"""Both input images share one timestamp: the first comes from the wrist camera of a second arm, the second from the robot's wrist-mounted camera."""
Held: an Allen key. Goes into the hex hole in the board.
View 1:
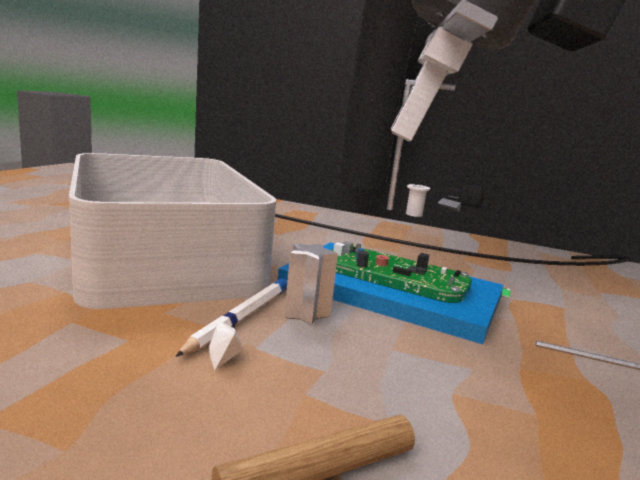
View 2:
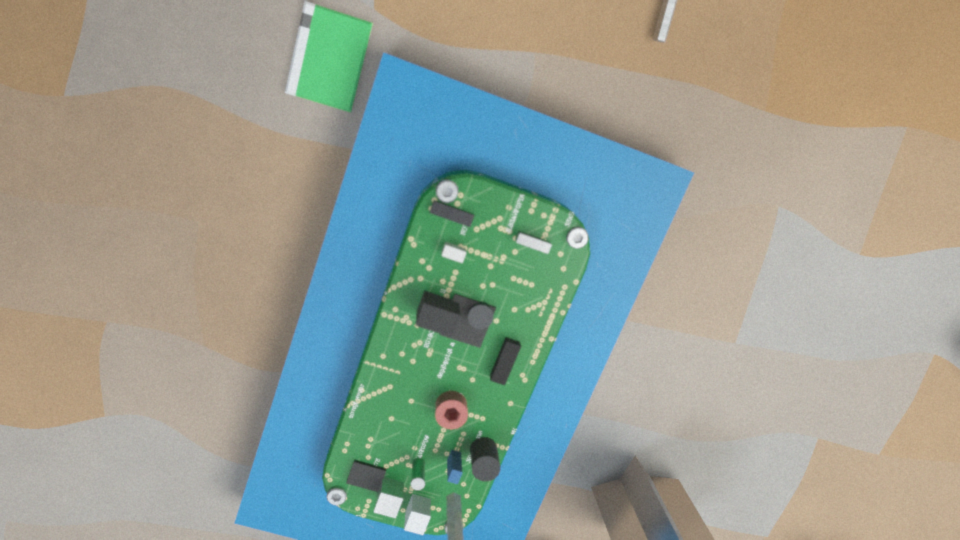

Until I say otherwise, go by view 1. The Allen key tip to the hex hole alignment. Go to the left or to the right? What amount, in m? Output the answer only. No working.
right, 0.0002 m
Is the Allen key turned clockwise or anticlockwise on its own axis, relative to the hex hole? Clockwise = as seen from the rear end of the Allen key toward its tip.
anticlockwise
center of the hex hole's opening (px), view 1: (382, 257)
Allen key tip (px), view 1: (389, 209)
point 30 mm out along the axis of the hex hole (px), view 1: (389, 211)
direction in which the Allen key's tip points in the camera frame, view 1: [-0.11, 0.95, 0.28]
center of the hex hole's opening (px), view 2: (451, 414)
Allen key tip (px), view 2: (453, 498)
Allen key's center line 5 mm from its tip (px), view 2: (454, 515)
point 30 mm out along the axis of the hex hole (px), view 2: (455, 494)
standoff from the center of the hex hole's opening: 0.0310 m
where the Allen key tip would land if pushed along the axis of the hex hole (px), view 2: (449, 415)
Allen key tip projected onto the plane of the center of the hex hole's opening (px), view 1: (382, 256)
